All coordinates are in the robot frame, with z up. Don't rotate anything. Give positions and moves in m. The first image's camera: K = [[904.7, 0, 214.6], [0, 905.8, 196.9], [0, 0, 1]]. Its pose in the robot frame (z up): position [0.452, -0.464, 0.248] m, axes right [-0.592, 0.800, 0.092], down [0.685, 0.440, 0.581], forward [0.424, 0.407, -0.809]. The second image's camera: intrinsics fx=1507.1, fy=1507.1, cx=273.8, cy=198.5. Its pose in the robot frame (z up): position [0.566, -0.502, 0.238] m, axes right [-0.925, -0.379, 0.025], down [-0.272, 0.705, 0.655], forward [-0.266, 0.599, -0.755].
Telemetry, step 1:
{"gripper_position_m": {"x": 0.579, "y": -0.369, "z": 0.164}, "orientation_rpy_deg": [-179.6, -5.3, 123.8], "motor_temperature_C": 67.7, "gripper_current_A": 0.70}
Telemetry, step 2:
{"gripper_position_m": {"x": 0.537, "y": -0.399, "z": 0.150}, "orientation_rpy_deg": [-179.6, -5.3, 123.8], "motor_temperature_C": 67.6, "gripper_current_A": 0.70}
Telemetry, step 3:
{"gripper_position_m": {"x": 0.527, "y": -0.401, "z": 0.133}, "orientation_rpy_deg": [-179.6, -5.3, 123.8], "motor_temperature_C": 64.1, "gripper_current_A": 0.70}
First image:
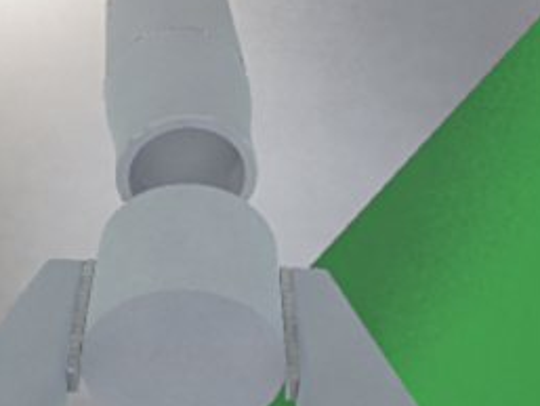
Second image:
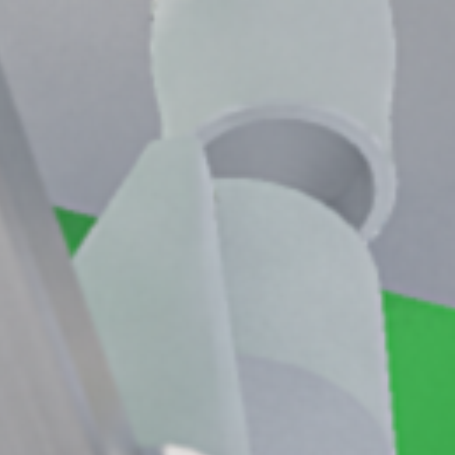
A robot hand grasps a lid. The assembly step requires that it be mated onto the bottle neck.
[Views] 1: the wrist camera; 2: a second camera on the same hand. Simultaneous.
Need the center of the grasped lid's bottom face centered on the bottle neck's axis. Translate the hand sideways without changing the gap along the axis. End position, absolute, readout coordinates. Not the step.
{"x": 0.522, "y": -0.403, "z": 0.133}
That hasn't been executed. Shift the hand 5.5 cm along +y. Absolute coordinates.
{"x": 0.527, "y": -0.346, "z": 0.133}
